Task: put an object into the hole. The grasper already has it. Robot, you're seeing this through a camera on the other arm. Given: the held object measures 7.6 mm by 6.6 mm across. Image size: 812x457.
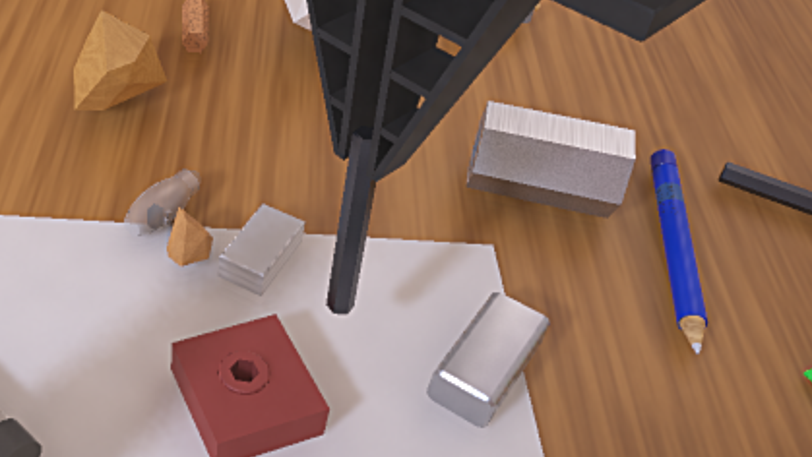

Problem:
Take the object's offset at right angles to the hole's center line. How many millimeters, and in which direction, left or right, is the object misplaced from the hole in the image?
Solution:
22.6 mm, right
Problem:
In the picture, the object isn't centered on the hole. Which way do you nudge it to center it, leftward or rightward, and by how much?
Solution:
Leftward, 22.6 mm
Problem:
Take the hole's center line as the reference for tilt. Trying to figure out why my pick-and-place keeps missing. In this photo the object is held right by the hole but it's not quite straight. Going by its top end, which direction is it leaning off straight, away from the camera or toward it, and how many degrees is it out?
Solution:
Away from the camera, 6°
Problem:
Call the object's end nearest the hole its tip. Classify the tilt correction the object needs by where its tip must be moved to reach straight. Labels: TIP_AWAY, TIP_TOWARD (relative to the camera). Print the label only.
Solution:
TIP_AWAY
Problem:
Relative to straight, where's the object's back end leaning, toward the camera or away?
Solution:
It's leaning away from the camera.
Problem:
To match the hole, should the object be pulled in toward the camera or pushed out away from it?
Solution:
Pulled in
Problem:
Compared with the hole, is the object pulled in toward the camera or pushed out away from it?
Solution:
Pushed out
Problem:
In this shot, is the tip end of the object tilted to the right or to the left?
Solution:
It's tilted to the right.
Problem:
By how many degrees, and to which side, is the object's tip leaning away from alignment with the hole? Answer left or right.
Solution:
2 degrees, right
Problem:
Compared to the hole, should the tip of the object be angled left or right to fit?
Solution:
Left.
